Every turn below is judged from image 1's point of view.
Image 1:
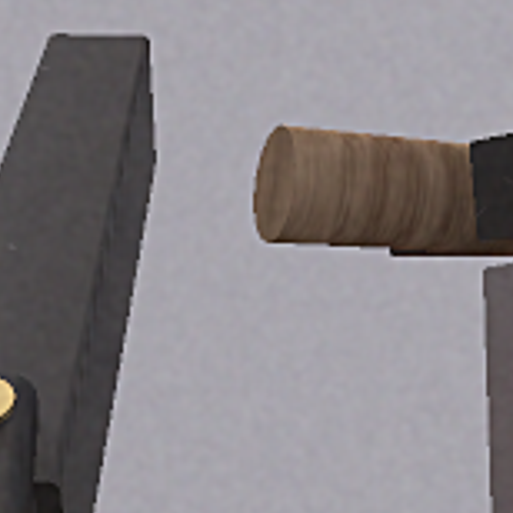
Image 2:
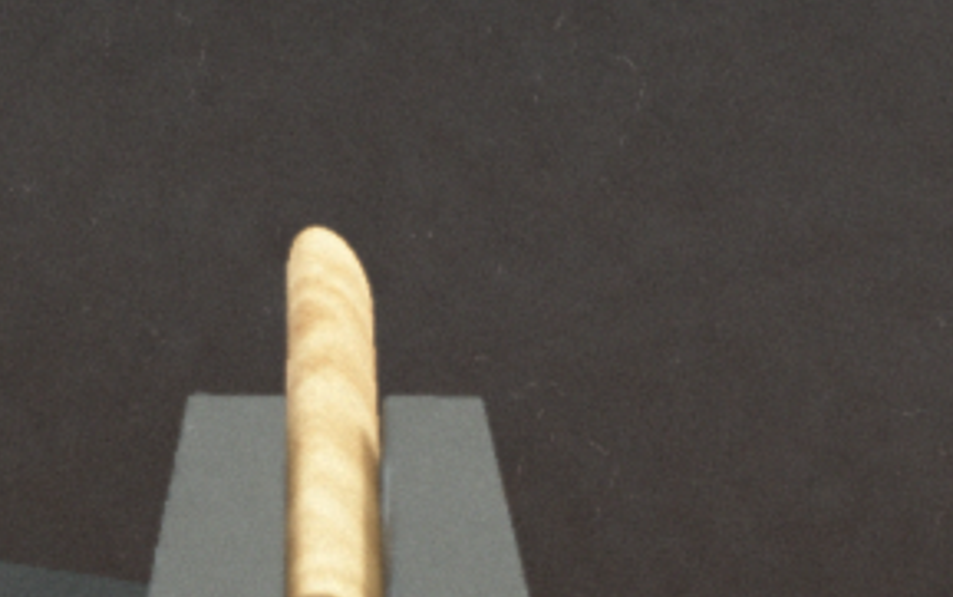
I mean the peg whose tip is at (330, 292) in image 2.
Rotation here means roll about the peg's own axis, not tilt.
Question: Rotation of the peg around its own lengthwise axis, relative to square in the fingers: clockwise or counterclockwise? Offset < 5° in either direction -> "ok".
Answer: Clockwise

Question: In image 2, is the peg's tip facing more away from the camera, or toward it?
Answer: Away

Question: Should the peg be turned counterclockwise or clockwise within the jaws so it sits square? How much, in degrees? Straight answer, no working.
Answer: Counterclockwise, 17°
